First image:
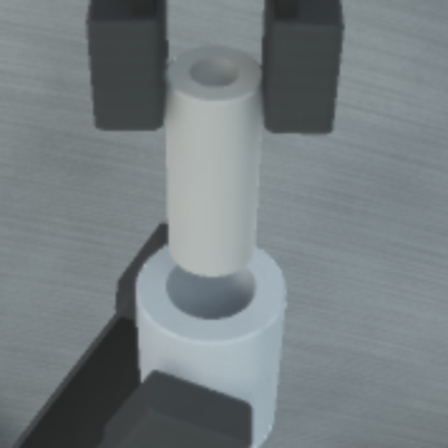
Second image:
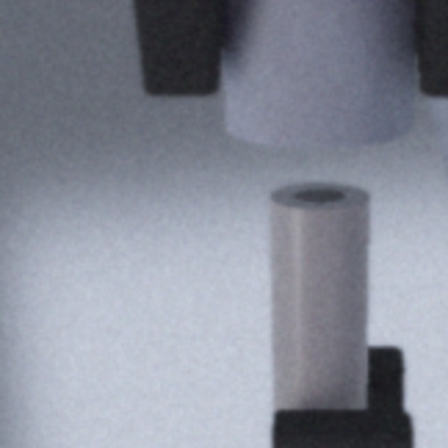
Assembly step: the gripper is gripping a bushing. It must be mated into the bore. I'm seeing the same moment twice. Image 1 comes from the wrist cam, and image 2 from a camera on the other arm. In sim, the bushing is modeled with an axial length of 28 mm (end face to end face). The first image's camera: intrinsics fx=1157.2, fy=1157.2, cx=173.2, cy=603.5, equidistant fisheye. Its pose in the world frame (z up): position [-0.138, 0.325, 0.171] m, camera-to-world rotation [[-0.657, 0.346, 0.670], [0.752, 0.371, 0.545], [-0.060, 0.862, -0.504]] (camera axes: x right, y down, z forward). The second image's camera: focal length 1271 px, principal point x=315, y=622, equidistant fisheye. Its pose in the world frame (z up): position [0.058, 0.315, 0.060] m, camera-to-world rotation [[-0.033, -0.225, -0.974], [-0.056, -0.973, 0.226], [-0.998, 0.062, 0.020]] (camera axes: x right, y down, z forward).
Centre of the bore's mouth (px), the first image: x=211, y=286
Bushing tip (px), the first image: x=211, y=245
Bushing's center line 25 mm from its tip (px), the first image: x=214, y=92
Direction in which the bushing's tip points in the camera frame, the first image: [0.01, 0.45, 0.89]
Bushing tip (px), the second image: x=319, y=195
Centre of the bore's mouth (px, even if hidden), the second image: x=320, y=127
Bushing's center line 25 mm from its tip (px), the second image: x=319, y=400
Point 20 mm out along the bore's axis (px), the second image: x=319, y=299
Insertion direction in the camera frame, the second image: [0.00, -0.82, -0.58]
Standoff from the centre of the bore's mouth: 7.8 mm
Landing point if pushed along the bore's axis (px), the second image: x=320, y=127
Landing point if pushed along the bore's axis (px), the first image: x=211, y=286
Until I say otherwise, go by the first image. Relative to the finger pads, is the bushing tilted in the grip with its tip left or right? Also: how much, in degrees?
0°
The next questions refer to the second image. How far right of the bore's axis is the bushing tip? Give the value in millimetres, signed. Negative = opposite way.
0.0
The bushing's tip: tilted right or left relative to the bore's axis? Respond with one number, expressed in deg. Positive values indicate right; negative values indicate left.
0
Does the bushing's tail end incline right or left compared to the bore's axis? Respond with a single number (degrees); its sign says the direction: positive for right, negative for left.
0
